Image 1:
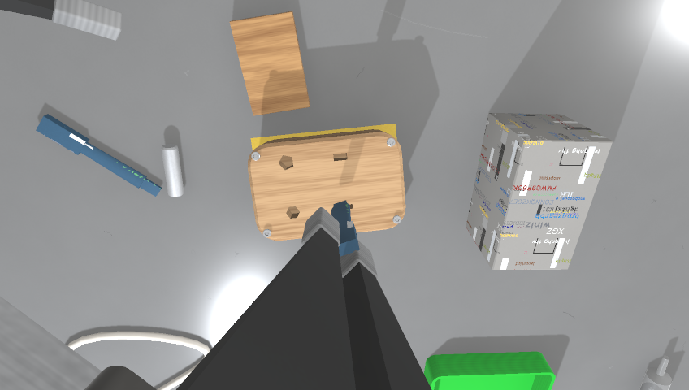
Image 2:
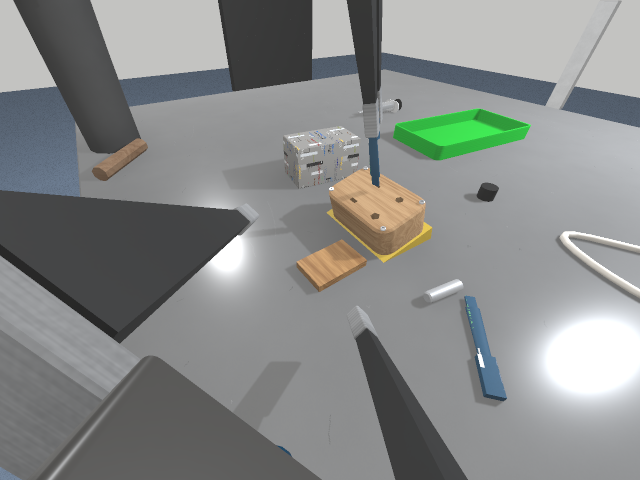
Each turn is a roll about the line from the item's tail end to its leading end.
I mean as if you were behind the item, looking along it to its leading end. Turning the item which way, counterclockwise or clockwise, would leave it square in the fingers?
counterclockwise
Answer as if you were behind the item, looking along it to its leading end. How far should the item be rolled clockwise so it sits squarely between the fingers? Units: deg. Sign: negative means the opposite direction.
-28
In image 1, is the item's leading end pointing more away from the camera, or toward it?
away
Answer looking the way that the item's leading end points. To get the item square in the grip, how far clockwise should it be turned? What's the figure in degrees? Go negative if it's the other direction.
-28
